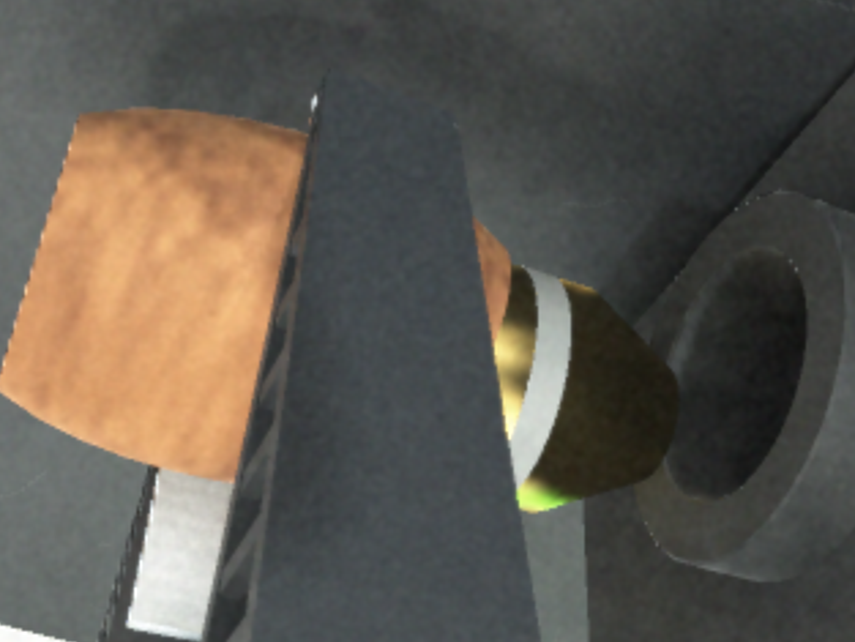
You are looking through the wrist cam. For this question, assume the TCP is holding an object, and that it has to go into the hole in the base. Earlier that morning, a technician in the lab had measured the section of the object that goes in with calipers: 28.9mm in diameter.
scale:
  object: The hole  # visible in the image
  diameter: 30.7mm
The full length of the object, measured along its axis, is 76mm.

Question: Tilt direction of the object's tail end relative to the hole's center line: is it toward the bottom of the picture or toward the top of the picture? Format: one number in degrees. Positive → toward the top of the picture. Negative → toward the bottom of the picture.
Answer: -1.0
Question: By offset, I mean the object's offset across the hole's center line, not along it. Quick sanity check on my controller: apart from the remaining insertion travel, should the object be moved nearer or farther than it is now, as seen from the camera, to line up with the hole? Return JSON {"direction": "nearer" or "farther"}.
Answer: {"direction": "nearer"}
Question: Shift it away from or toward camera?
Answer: Toward
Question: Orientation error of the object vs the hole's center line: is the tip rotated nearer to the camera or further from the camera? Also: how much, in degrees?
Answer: Further, 0.1°
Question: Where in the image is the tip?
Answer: [647, 422]
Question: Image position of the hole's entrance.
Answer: [726, 372]
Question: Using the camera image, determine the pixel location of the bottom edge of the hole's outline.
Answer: [689, 497]
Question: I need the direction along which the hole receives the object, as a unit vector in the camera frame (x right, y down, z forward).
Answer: [0.89, 0.29, 0.36]
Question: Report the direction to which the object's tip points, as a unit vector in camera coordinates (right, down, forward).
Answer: [0.89, 0.27, 0.37]
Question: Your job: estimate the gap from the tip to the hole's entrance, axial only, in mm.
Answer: 0.3 mm
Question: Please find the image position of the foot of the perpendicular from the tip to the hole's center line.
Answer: [724, 372]
